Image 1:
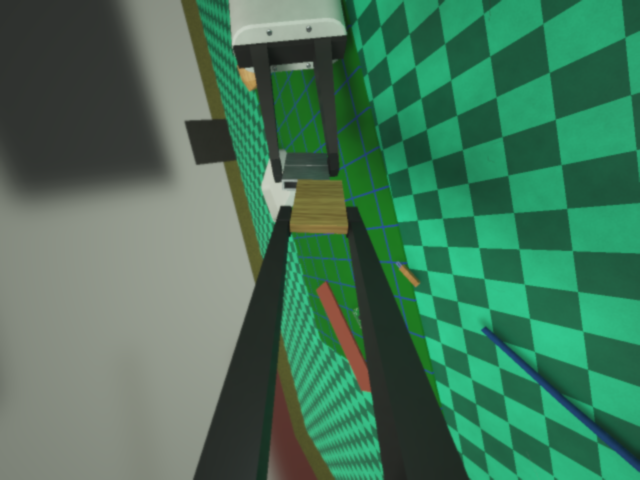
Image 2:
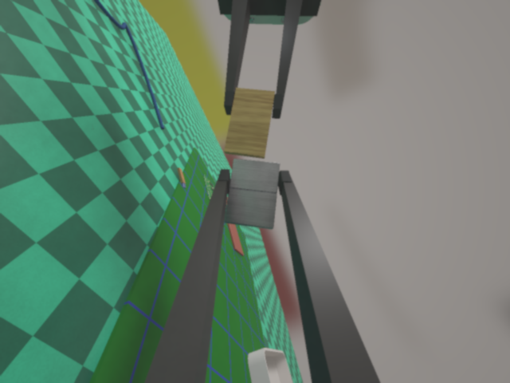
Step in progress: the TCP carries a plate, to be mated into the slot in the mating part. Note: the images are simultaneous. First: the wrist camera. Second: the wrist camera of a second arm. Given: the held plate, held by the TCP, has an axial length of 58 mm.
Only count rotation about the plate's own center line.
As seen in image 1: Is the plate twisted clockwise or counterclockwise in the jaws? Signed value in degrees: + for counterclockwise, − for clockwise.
-0.1
